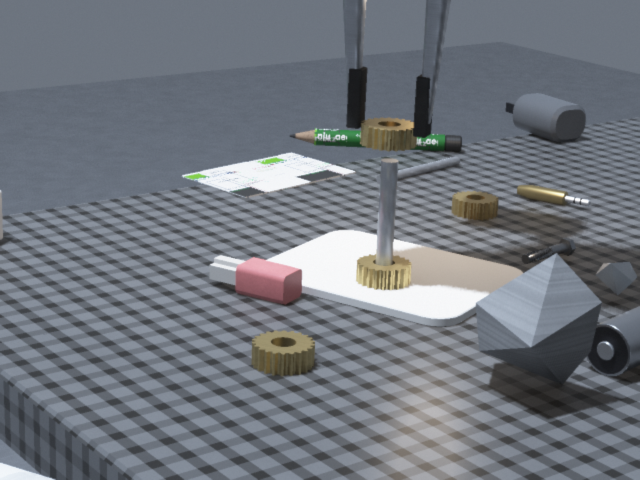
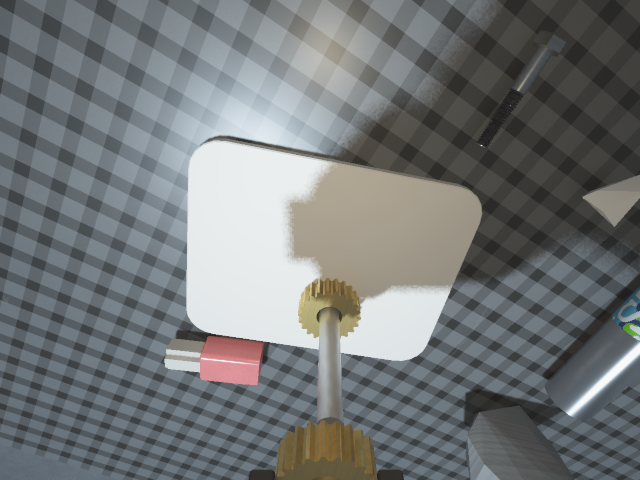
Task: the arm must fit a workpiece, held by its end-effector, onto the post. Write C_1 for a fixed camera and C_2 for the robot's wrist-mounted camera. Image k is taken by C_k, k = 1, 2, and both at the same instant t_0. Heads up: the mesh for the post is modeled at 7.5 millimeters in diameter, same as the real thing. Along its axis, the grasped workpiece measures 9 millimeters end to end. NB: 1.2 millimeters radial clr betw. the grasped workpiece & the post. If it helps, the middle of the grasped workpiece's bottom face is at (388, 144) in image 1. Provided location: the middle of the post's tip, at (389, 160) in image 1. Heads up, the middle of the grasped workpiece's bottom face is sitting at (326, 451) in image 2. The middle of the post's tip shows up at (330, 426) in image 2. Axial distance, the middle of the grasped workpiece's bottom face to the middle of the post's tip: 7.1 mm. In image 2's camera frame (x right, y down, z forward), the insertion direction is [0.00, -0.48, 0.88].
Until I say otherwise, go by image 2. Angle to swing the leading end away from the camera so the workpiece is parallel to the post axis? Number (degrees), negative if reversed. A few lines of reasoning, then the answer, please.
If it were straight, the workpiece would be seen about 58° from end-on
It's seen about 58° from end-on
Its rear end leans 58 - 58 = 0°
Answer: 0
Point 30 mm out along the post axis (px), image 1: (393, 92)
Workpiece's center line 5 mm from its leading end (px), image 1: (388, 133)
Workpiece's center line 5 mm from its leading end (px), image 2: (326, 471)
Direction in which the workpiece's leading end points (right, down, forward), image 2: [0.00, -0.48, 0.88]
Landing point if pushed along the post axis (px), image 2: (326, 426)
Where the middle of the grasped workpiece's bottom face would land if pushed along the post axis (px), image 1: (387, 160)
